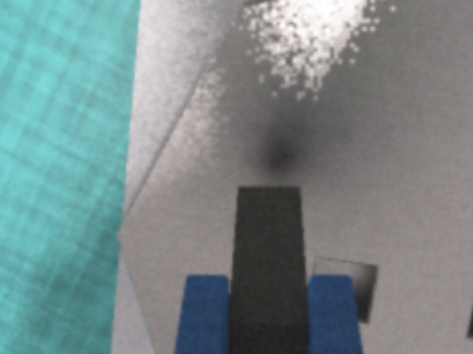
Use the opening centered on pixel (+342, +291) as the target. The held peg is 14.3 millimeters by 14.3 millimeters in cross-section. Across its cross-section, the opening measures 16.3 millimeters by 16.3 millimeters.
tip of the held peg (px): (269, 215)
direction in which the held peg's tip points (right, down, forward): [0.00, -0.49, 0.87]
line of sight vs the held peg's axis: 22.8°
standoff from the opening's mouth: 28.5 mm
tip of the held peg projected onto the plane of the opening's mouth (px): (273, 186)
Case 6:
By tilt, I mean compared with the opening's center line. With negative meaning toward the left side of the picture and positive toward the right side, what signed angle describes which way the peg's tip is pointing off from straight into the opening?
-2.0°
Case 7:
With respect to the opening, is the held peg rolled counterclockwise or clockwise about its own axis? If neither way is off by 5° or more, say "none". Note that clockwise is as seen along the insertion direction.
counterclockwise
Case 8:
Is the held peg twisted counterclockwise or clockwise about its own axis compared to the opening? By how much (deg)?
7.4° counterclockwise
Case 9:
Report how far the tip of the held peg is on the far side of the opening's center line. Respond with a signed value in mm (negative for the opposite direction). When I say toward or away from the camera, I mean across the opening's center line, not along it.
-28.7
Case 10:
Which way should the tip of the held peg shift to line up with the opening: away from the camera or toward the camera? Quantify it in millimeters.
28.7 mm away
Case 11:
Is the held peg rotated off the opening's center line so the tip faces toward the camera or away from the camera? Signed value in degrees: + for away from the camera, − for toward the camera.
-7.7
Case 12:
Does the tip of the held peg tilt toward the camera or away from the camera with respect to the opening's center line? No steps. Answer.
toward
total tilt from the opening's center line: 7.9°
